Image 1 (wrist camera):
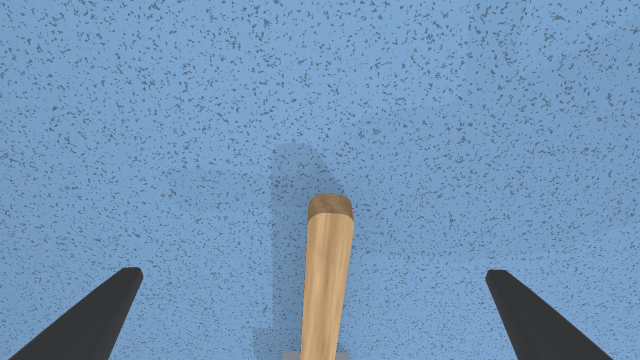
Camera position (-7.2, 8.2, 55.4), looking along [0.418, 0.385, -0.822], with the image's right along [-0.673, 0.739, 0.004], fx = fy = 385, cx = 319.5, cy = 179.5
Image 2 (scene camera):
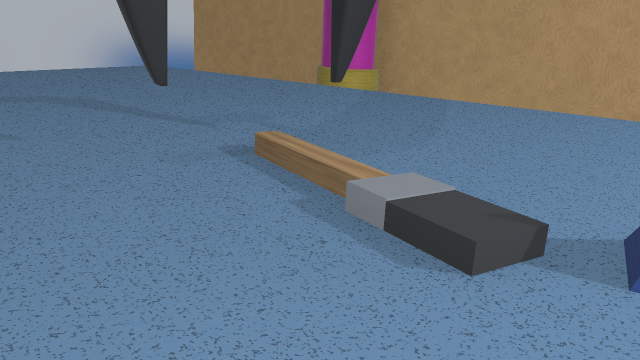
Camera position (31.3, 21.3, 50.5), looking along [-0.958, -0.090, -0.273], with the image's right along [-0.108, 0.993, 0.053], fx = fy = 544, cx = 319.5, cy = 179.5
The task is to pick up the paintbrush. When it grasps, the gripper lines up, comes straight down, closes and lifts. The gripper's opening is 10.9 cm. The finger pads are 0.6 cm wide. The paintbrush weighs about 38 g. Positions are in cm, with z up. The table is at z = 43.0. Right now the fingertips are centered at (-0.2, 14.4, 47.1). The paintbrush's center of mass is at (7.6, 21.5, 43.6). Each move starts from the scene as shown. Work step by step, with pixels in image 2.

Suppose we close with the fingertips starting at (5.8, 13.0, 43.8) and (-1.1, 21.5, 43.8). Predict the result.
Open fingertips: (202, 160) and (374, 144)
Their height above the table: 0.8 cm
Way in: clear.
The fingers overlap it by 0.4 cm from their tips.
Width at the pads: 1.7 cm
Once gripped, the pads press on it head-on.
Weight: about 38 g
Center of mass: (372, 187), 6.8 cm horizontally from the middle of where it's gripped
The pads can hold that.
Answer: It's held firmly, and lifts cleanly.

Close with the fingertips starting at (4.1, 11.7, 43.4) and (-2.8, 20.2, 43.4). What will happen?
Open fingertips: (188, 158) and (354, 144)
Their height above the table: 0.4 cm
Way in: clear.
The fingers overlap it by 0.8 cm from their tips.
Width at the pads: 1.7 cm
Once gripped, the pads press on it head-on.
Weight: about 38 g
Center of mass: (372, 187), 8.9 cm horizontally from the middle of where it's gripped
The pads can hold that.
Answer: It's held firmly, and lifts cleanly.
